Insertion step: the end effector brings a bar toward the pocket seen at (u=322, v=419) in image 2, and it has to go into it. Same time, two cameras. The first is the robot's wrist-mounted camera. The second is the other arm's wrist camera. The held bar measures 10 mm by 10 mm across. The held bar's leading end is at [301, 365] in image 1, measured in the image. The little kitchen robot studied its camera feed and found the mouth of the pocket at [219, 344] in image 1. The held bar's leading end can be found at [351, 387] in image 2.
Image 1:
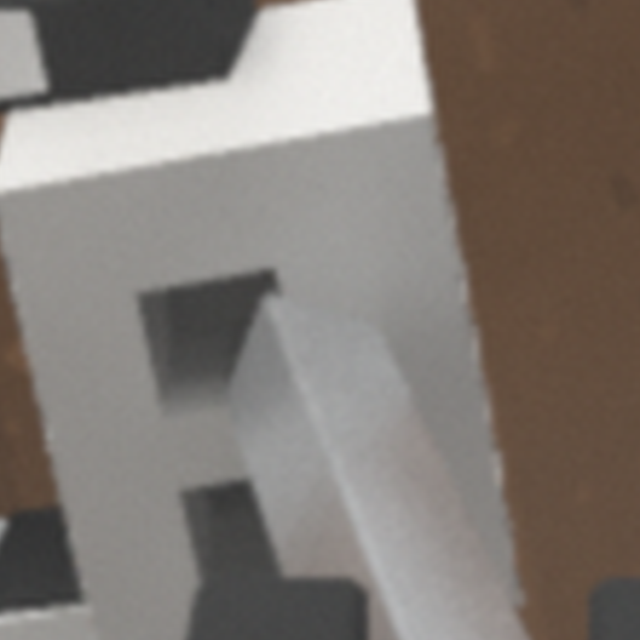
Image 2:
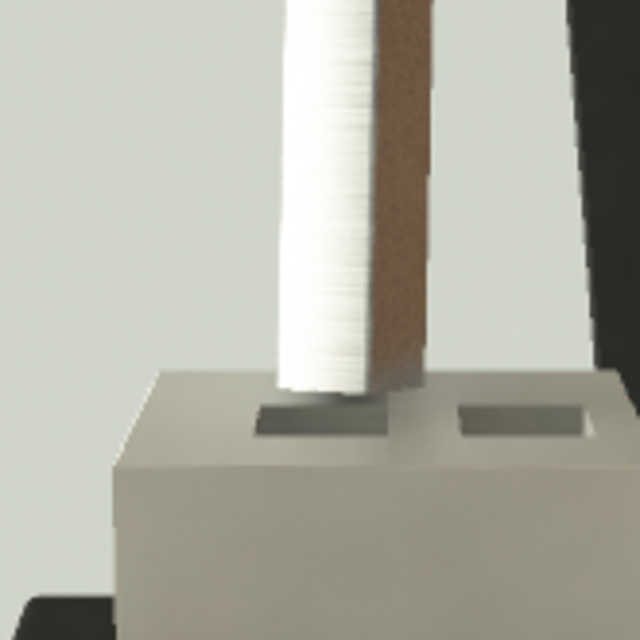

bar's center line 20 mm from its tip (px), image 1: [341, 462]
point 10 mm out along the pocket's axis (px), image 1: [217, 392]
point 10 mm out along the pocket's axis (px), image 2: [321, 306]
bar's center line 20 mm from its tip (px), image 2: [356, 163]
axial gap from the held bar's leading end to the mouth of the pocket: 1.5 mm
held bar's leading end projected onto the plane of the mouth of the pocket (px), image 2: [351, 403]
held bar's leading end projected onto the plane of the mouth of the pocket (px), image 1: [301, 358]
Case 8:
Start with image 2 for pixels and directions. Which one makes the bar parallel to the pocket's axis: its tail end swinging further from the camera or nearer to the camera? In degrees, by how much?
8 deg nearer
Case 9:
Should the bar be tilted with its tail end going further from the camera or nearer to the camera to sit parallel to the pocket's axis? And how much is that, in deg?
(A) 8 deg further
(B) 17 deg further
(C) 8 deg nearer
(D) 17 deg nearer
C
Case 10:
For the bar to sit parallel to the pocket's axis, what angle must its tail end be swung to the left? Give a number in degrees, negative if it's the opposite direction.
1
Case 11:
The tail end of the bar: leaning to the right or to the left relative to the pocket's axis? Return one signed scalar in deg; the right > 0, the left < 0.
1
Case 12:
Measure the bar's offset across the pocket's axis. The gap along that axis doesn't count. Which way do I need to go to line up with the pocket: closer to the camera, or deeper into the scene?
Closer to the camera.
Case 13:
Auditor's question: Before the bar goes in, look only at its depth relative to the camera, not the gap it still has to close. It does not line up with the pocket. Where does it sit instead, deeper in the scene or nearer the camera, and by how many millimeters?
Deeper in the scene, 6.2 mm
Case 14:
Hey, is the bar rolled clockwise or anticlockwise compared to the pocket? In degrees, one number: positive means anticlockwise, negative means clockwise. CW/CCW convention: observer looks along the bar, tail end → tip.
-31
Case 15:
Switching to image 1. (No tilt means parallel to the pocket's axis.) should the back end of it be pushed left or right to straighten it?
left
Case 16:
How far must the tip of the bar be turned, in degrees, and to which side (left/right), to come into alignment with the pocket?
8 degrees, right
